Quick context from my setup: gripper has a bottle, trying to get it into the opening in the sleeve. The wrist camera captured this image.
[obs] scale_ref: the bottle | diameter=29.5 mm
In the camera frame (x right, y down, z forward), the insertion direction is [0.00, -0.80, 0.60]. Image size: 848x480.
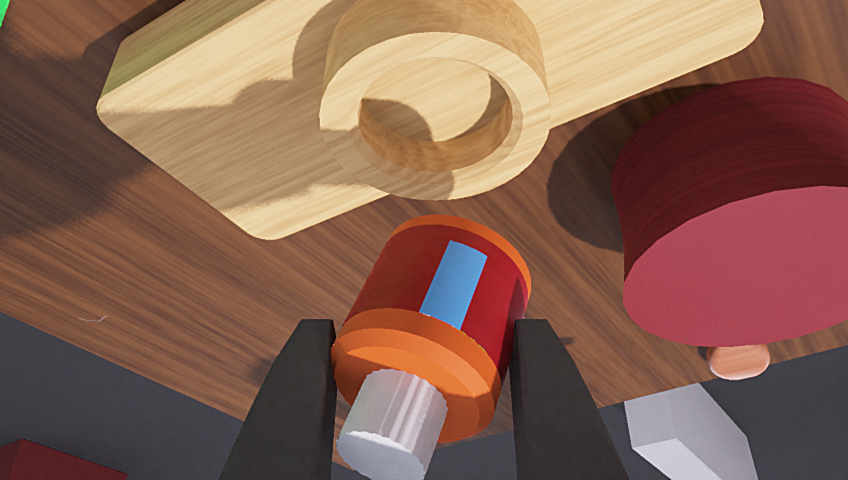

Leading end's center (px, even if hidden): [459, 266]
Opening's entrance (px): [435, 126]
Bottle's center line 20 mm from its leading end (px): [427, 343]
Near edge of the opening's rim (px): [432, 65]
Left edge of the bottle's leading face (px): [398, 253]
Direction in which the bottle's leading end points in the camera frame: [0.31, -0.66, 0.68]
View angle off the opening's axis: 45°
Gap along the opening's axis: 25 mm
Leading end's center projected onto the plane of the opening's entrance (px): [455, 172]

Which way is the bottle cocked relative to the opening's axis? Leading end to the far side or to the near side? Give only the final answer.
Far side

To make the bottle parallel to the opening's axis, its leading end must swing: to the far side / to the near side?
Near side

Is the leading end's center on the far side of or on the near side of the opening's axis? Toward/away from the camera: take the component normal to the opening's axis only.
Far side

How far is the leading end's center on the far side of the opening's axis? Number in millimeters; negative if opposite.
14
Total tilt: 20°
